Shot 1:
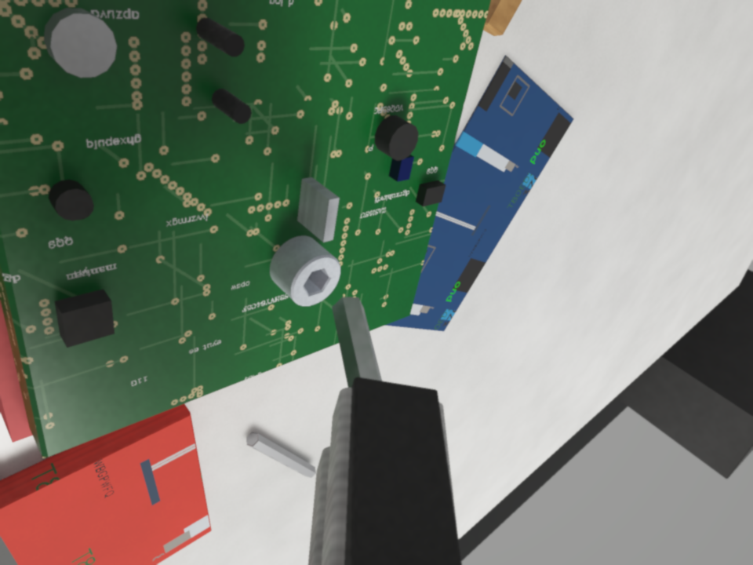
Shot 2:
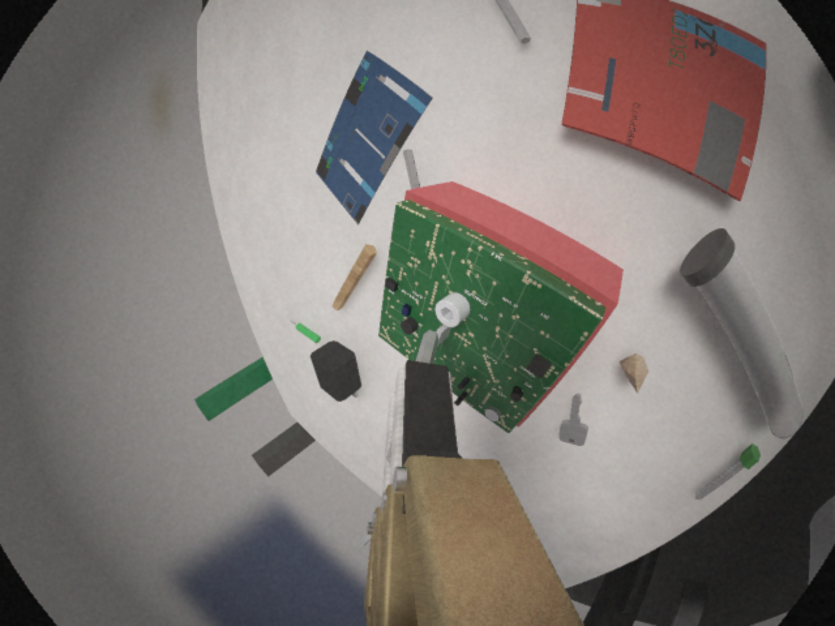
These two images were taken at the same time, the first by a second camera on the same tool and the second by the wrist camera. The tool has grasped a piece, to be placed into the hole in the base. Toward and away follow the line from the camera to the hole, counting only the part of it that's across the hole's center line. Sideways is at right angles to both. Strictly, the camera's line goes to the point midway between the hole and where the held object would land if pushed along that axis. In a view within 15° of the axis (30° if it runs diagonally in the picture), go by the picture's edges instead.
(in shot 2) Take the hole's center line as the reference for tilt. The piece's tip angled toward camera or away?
away
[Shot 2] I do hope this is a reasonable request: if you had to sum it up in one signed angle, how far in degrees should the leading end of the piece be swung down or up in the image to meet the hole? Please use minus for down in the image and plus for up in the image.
-21°
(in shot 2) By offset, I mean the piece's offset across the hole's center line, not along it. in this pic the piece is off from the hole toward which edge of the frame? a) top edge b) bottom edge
b
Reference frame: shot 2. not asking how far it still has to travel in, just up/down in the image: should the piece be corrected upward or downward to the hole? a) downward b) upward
b
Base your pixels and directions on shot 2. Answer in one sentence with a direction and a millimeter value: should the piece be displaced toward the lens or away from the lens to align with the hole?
It should be displaced 1.7 mm toward the lens.
